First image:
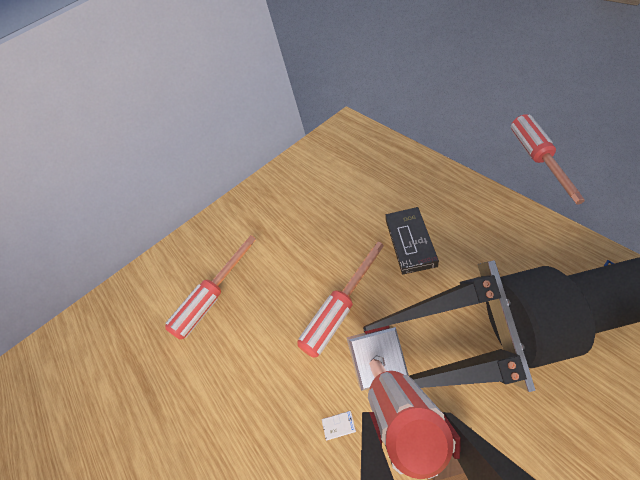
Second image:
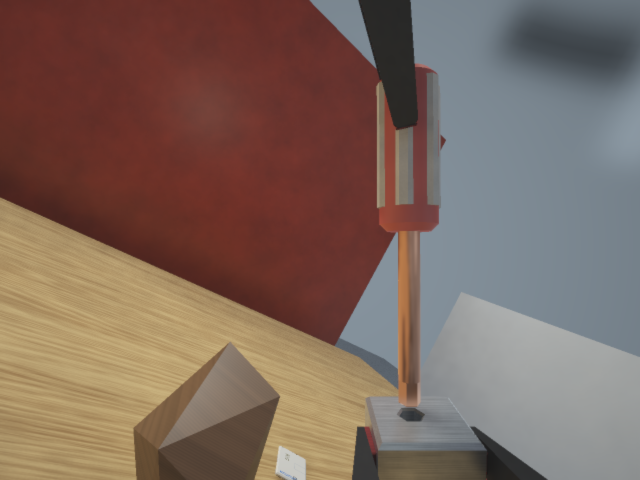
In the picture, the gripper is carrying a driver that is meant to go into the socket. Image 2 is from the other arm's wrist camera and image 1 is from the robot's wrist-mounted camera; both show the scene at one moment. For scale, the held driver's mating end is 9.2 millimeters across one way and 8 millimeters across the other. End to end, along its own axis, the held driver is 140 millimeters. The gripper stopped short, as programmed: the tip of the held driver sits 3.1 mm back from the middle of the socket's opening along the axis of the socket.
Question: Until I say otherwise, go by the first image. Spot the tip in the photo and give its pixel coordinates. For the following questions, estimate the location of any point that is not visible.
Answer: [375, 364]
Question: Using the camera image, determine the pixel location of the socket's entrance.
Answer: [378, 363]
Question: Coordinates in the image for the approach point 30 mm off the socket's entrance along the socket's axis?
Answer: [387, 371]
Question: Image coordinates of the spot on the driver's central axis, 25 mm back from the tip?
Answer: [379, 372]
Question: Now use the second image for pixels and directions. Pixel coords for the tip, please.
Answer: [409, 403]
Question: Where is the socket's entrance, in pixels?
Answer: [410, 414]
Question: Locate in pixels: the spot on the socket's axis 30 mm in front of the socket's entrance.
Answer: [412, 343]
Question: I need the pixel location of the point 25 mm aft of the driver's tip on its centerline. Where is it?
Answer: [409, 343]
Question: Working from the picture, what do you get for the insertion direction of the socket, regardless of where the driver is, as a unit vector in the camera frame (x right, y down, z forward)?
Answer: [0.00, 1.00, 0.06]
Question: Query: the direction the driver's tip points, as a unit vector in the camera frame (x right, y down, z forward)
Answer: [0.00, 1.00, -0.02]
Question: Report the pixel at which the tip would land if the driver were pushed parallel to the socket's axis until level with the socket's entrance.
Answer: [409, 410]
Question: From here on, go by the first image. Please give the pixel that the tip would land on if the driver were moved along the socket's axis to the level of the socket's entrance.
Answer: [374, 363]
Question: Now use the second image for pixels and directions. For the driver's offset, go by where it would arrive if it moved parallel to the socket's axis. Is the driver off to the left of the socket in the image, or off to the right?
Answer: It's off to the left.
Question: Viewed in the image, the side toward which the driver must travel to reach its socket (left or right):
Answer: Right
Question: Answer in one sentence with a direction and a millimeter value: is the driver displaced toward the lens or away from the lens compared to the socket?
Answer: It is displaced 2.9 mm away from the lens.
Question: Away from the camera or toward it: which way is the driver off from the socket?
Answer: away
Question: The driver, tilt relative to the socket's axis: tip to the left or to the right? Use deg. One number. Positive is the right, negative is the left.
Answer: 1
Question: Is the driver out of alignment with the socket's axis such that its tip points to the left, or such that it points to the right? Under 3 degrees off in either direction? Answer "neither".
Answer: neither
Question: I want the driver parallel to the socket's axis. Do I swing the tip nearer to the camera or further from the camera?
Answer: further
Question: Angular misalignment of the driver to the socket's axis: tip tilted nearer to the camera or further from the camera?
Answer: nearer
